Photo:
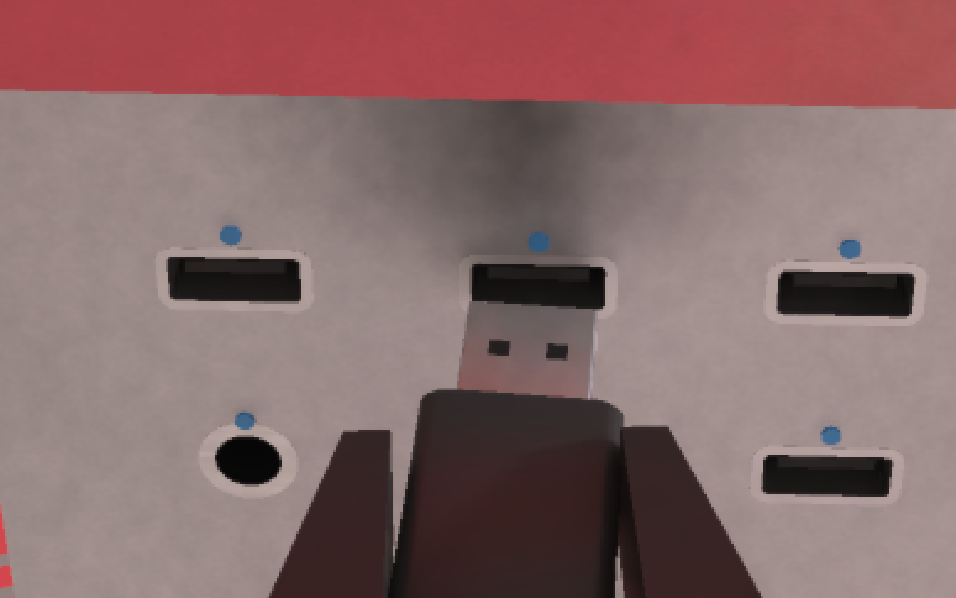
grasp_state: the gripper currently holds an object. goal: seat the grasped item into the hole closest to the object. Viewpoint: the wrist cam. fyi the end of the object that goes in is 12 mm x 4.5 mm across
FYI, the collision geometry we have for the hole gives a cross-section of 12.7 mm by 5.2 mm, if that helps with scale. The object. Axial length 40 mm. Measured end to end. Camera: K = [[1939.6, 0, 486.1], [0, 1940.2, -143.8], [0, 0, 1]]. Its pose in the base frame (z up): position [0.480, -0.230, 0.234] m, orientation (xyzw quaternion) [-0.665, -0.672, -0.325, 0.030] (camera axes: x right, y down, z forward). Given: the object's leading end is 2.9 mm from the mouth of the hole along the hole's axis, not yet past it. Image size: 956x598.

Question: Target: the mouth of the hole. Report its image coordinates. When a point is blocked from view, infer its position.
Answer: (538, 286)
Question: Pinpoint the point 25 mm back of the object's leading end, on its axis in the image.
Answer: (508, 545)
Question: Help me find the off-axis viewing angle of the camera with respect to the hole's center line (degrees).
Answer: 39°
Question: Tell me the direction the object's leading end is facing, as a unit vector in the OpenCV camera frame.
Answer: [0.10, -0.55, 0.83]
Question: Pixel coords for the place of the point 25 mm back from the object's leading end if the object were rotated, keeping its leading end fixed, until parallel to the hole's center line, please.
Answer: (528, 522)
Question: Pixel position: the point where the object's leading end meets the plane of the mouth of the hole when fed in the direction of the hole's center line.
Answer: (533, 300)
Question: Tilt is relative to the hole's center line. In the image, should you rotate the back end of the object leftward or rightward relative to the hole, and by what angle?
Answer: Rightward, 4°
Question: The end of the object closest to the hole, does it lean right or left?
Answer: It leans right.
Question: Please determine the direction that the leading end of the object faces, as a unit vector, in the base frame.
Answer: [-0.19, 0.54, -0.82]
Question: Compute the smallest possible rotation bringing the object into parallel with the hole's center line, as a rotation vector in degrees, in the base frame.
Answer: [-3, -6, -3]
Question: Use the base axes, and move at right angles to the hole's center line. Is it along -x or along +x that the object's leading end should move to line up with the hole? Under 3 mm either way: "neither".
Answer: neither
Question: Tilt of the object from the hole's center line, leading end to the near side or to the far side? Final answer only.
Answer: near side
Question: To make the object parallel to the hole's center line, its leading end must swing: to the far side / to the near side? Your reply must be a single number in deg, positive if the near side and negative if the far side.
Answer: -7
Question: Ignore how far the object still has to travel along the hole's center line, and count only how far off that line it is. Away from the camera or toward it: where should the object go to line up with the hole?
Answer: Toward it
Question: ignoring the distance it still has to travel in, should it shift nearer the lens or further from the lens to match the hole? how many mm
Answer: nearer the lens, 2 mm
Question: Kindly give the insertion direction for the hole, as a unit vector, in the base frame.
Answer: [-0.07, 0.50, -0.86]
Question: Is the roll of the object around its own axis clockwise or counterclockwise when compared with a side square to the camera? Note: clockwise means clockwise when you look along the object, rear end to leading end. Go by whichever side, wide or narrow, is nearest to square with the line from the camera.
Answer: counterclockwise
